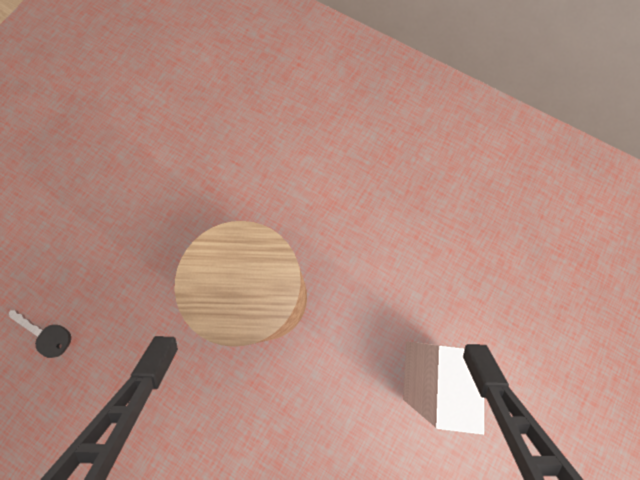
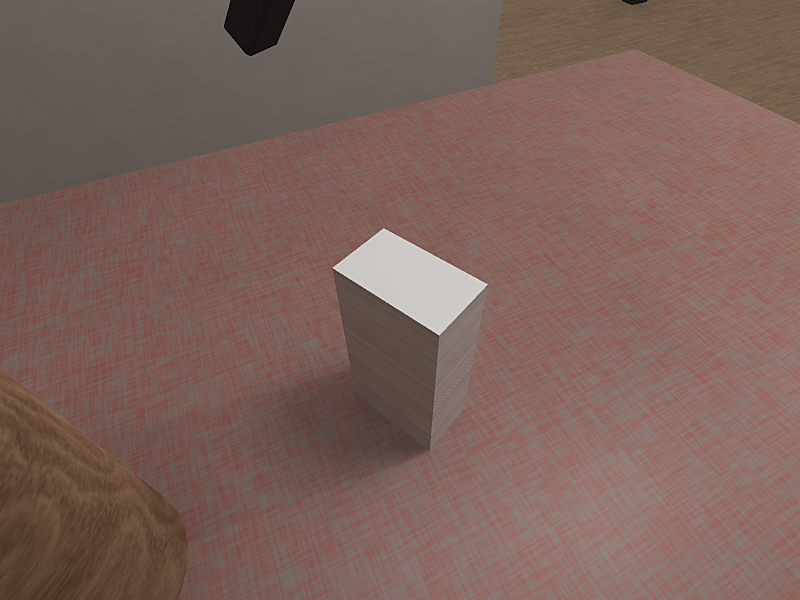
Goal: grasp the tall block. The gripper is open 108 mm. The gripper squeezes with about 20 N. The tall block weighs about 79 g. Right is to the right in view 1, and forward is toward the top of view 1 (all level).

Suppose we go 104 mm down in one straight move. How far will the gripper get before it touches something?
About 49 mm
